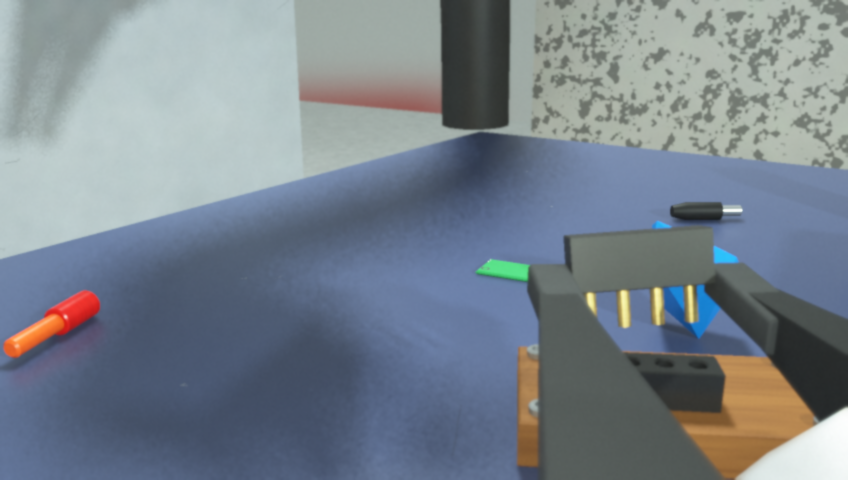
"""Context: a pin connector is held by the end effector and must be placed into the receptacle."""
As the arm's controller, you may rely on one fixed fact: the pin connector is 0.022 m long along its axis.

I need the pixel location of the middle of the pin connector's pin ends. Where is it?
[641, 324]
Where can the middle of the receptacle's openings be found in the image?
[647, 361]
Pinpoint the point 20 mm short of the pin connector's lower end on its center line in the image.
[636, 241]
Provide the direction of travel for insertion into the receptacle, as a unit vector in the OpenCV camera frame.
[0.01, 0.95, 0.30]
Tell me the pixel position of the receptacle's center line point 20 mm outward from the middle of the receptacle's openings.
[654, 286]
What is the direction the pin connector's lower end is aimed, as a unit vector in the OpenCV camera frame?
[0.07, 1.00, 0.07]
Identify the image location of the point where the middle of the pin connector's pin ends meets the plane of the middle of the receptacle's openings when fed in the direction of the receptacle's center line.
[637, 366]
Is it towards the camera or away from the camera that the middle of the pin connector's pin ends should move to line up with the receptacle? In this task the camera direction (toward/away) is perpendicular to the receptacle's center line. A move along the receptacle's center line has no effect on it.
Away
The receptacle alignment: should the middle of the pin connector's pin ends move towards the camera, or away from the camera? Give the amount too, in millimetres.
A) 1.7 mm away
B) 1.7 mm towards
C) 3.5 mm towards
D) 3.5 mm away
D
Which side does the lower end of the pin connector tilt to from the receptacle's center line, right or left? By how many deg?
Right, 7.8 deg
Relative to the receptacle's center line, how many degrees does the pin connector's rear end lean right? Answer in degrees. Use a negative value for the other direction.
-7.8
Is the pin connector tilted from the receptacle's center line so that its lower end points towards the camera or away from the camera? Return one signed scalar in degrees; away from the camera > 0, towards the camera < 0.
-12.0
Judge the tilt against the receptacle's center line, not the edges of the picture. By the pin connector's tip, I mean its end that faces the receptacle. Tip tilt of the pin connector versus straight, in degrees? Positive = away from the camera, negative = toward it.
-12.0°
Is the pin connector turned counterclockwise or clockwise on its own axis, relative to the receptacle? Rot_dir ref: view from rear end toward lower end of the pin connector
Counterclockwise
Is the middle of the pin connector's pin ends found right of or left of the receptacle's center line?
Left
